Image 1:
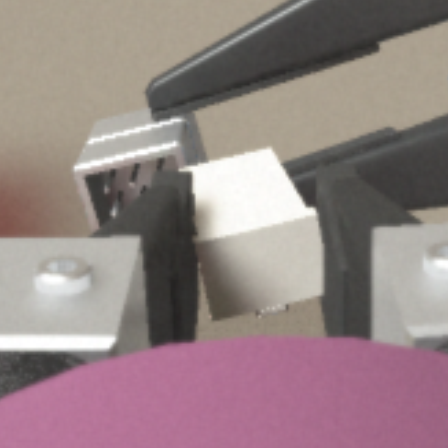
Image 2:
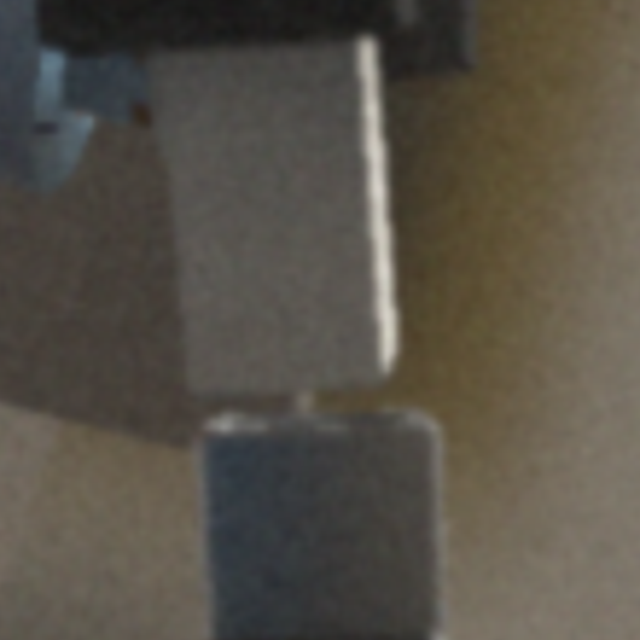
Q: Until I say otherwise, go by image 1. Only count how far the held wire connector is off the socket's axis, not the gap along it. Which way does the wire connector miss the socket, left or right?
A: right
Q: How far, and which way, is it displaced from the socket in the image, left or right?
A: 14 mm right
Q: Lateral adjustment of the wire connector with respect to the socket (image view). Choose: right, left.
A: Left
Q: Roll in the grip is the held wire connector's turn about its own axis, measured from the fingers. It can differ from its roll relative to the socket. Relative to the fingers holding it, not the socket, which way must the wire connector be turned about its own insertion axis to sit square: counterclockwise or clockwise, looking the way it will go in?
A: Clockwise
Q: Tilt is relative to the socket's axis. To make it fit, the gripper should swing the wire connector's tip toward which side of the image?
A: Right
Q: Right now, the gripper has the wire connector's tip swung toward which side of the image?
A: Left
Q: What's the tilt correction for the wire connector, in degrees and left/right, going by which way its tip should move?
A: 9° right
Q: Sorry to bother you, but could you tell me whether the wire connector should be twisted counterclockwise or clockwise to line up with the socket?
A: Counterclockwise
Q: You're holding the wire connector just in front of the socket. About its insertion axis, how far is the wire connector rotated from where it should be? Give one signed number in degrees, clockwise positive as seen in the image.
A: +4°
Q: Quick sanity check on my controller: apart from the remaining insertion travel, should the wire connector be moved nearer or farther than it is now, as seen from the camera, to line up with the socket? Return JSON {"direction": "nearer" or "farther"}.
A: {"direction": "farther"}
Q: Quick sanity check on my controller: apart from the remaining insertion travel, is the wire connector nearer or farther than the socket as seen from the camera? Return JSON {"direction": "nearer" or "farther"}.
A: {"direction": "nearer"}
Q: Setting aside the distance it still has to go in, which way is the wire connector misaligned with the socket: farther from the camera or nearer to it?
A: Nearer
